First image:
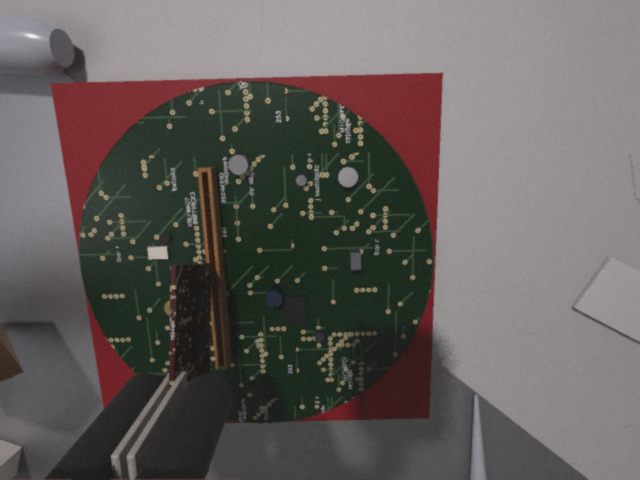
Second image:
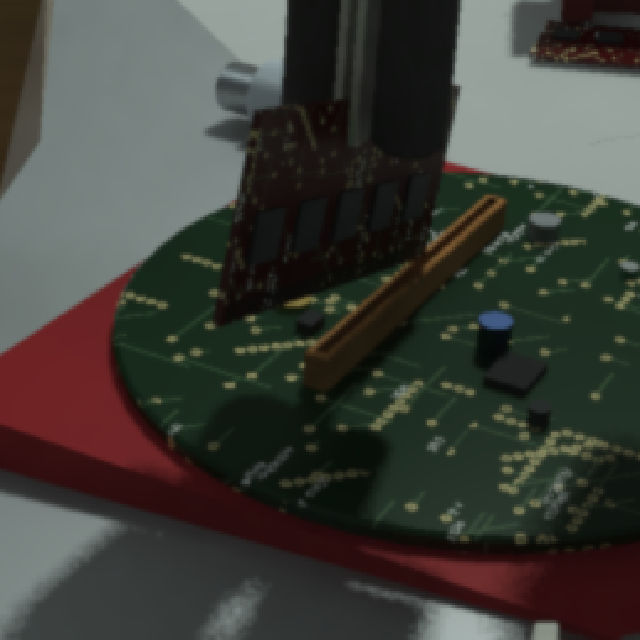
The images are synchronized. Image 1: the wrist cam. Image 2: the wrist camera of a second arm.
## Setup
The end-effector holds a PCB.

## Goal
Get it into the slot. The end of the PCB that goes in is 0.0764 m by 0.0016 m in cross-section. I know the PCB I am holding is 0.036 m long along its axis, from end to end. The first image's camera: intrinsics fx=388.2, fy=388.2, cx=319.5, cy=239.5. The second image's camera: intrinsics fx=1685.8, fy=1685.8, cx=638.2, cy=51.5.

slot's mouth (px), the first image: x=213, y=274
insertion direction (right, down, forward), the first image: [0.00, -0.21, 0.98]
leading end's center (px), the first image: x=208, y=365
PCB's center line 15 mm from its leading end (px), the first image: x=195, y=378
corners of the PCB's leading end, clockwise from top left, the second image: x=217, y=323, x=414, y=256, x=421, y=258, x=225, y=325
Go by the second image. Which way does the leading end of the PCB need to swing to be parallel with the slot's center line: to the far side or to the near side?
far side
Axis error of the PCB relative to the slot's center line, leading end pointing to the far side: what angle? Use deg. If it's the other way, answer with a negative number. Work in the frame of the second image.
-13
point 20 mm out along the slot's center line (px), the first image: x=197, y=292
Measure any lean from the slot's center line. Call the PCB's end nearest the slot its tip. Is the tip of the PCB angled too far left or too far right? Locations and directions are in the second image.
Too far left
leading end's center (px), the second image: x=330, y=287
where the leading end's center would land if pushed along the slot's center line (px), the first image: x=215, y=352
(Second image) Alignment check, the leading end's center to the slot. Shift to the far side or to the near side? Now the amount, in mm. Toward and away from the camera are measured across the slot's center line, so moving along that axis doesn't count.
28.3 mm to the far side
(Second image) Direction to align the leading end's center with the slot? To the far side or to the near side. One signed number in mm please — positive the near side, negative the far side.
-28.3
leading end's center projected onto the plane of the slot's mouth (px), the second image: x=327, y=333
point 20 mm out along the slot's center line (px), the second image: x=425, y=177
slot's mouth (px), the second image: x=416, y=267
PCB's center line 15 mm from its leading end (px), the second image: x=346, y=208
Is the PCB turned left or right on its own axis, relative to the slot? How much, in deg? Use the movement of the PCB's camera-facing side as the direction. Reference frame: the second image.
1 degree left
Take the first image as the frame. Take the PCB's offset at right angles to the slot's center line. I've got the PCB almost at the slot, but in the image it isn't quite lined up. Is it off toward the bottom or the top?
bottom
